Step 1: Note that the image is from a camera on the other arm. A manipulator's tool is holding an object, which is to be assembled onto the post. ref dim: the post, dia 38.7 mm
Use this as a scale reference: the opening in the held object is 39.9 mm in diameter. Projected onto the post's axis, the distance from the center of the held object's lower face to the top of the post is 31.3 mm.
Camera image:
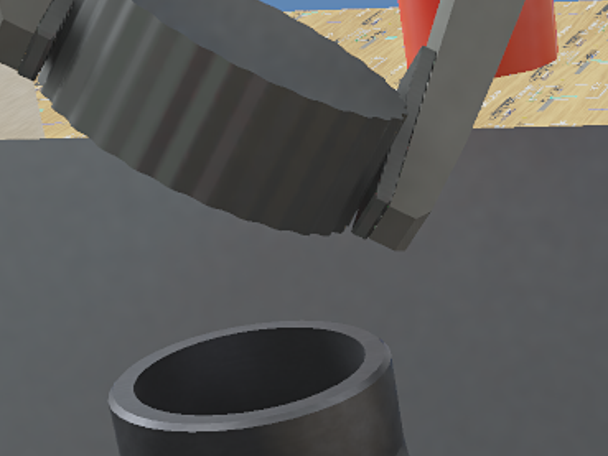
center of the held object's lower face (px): (198, 149)
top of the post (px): (250, 369)
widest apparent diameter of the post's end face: 274 px
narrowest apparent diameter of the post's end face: 93 px
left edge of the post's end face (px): (113, 392)
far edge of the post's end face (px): (242, 325)
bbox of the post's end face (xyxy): [113, 321, 384, 423]
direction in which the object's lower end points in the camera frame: [-0.50, 0.84, 0.22]
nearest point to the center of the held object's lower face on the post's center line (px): (211, 153)
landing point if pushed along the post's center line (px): (237, 364)
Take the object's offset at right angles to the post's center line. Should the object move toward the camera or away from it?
toward
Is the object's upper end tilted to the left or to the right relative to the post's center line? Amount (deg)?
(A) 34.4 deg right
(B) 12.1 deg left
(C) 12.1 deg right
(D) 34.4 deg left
A
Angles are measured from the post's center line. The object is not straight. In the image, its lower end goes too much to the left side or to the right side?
left
